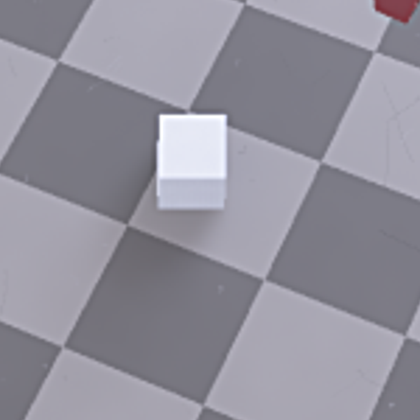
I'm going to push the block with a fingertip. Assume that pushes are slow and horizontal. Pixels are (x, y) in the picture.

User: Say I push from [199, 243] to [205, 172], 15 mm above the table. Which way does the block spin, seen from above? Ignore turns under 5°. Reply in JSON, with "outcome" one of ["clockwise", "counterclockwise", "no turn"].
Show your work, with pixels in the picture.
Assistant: In the picture, it goes mostly up.
The center of mass is at [191, 161]. Projected to the push's height, it's at [191, 156].
The push's line passes right of the center of mass.
Pushing up, right of the center of mass, turns it counterclockwise.
Answer: {"outcome": "counterclockwise"}
